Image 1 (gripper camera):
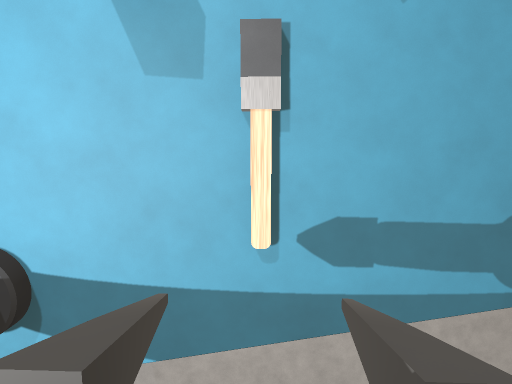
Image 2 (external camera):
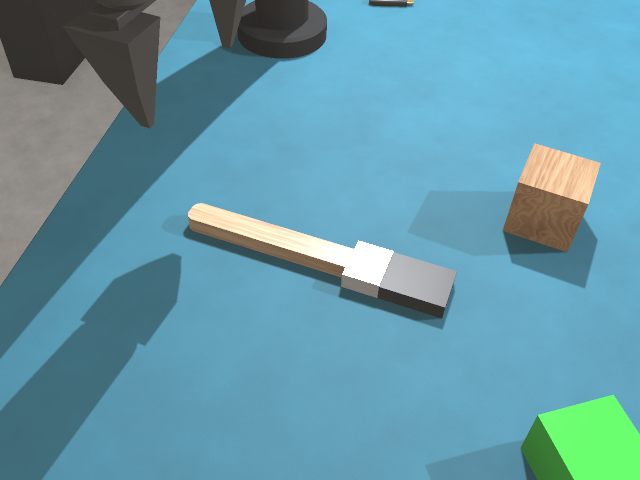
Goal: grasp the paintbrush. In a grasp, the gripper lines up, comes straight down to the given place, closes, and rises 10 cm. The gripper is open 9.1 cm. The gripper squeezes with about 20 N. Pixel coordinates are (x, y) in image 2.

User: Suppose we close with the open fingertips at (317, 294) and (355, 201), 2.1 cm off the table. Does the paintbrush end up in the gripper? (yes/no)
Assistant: no
